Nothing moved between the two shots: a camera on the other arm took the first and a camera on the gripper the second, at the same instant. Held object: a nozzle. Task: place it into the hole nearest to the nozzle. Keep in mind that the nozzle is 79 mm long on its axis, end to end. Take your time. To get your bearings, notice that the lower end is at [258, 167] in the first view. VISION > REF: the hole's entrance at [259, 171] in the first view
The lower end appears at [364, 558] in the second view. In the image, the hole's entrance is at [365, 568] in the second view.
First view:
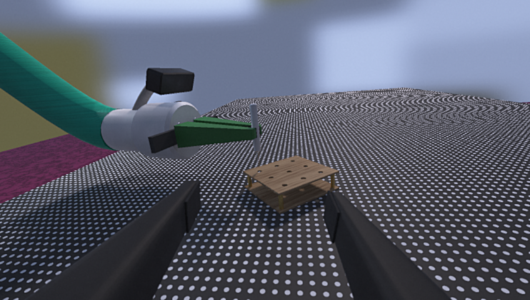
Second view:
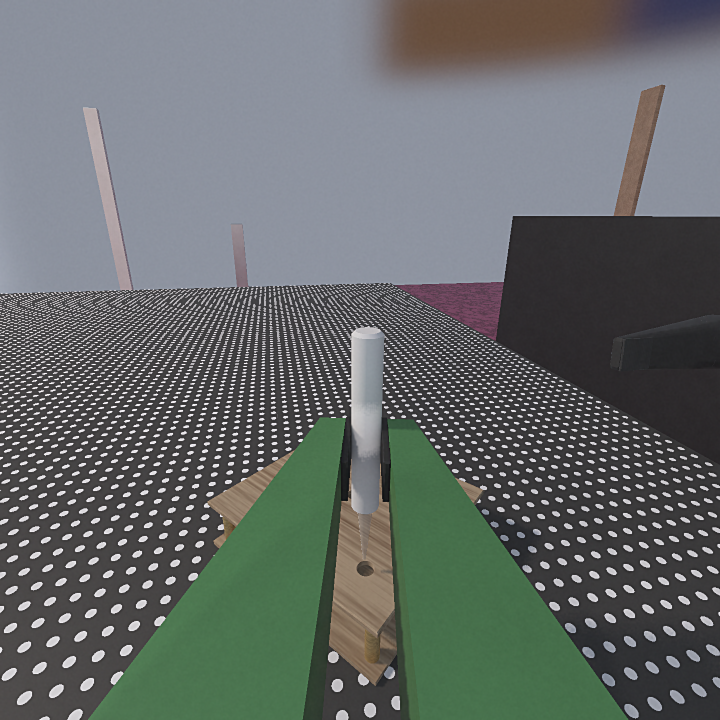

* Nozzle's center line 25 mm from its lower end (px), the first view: [257, 148]
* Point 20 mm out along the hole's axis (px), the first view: [258, 156]
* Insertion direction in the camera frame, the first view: [0.08, 0.95, 0.30]
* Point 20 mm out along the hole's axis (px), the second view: [366, 521]
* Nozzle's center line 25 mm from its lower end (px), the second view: [365, 497]
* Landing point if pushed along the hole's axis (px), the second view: [363, 570]
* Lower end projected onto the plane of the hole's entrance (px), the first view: [259, 170]

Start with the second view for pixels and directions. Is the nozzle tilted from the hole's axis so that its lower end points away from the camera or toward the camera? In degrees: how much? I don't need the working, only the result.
0°

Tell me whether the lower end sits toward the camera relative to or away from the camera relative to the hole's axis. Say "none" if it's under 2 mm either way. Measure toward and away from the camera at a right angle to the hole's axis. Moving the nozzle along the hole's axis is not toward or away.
none

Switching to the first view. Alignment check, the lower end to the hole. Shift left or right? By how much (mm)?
0.4 mm right
